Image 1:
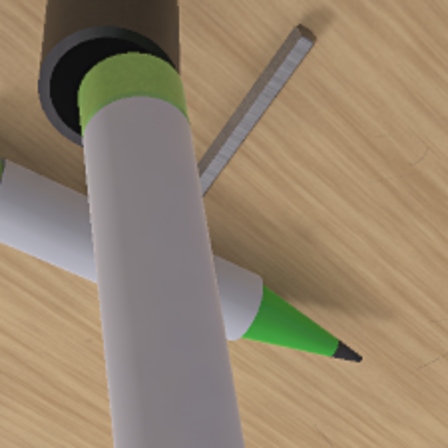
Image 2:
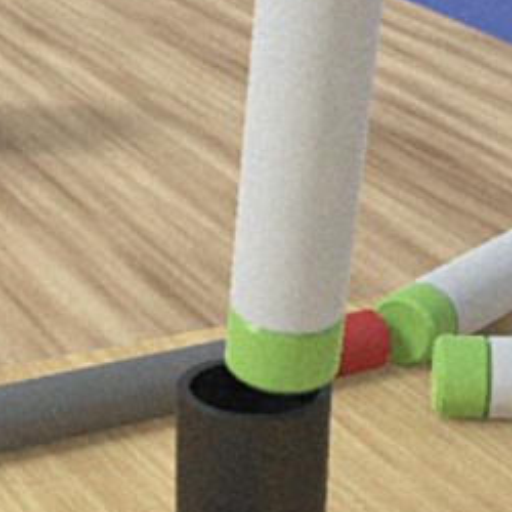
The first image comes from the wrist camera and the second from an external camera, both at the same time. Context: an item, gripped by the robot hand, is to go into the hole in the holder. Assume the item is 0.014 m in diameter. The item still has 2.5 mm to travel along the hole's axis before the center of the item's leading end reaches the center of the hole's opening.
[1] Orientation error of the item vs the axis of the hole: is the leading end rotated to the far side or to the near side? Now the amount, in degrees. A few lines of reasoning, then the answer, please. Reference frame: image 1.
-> Leading end at (130, 91)
50 mm back along its center line: (172, 395)
If it were straight, that would be at (125, 356)
The difference has a component of 41.9 px to the far side
At about 6.56 px/mm, that's 41.9 / 6.56 = 6.4 mm
Its tail end leans asin(6.4 / 50) = 7° that way, so its leading end points to the near side
So: 7° to the near side
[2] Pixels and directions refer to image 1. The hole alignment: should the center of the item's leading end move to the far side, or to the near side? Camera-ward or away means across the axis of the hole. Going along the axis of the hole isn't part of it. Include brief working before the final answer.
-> Image 1: leading end at (130, 91), hole at (109, 92)
Image 2: leading end at (281, 366), hole at (254, 387)
Let g be the gap along the axis, d the offset away from image 1's camera, and s the offset to the right in image 1
s ≈ 2.8 mm
In image 1 it looks -0.2 mm out along the axis: 0.54 g + 0.84 d - 0.01 s = -0.2
In image 2 it looks 2.6 mm out along the axis: 0.91 g - 0.39 d - 0.14 s = 2.6
Solving: g = 2.5 mm, d = -1.8 mm
So: far side
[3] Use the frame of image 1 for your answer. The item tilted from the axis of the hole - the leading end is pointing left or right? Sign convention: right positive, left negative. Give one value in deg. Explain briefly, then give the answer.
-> Leading end at (130, 91)
50 mm back along its center line: (172, 395)
If it were straight, that would be at (125, 356)
The difference has a component of 49.2 px right
At about 9.24 px/mm, that's 49.2 / 9.24 = 5.3 mm
Its tail end leans asin(5.3 / 50) = 6° that way, so its leading end points left
So: -6
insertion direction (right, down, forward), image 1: [-0.04, -0.76, 0.64]
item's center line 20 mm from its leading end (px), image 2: (296, 223)
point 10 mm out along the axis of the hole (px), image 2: (256, 311)
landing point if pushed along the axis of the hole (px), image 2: (280, 385)
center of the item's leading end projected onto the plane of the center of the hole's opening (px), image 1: (131, 81)
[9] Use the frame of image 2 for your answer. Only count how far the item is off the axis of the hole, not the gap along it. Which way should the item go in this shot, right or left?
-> It should go left.
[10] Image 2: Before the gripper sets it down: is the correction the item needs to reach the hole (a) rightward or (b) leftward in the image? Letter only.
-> b
